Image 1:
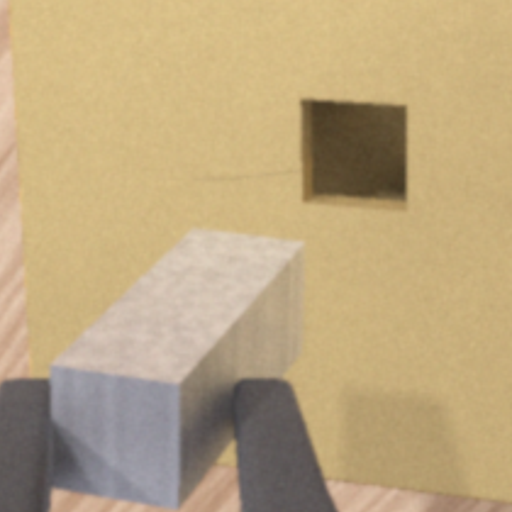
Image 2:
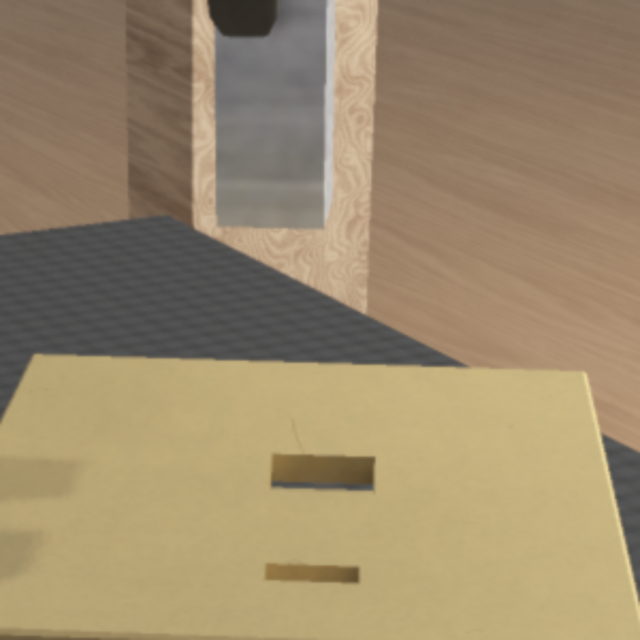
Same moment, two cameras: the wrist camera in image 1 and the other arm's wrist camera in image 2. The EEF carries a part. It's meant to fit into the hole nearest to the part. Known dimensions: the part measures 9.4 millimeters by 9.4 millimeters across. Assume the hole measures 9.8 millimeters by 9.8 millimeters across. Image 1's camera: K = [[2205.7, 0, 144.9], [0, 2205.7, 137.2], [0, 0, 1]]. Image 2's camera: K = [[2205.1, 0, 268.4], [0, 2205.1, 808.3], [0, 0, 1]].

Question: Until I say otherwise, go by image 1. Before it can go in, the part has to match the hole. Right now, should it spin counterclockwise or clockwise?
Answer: counterclockwise

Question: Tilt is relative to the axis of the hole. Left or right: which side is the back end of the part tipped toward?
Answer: Right

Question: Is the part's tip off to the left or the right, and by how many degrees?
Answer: The left, 2°

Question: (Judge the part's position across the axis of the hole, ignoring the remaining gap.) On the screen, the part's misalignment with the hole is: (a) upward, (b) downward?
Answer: (b) downward

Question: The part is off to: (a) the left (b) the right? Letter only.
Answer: a

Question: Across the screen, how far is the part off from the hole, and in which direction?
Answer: 1.5 mm to the left

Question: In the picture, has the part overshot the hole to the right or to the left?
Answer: It has overshot to the left.
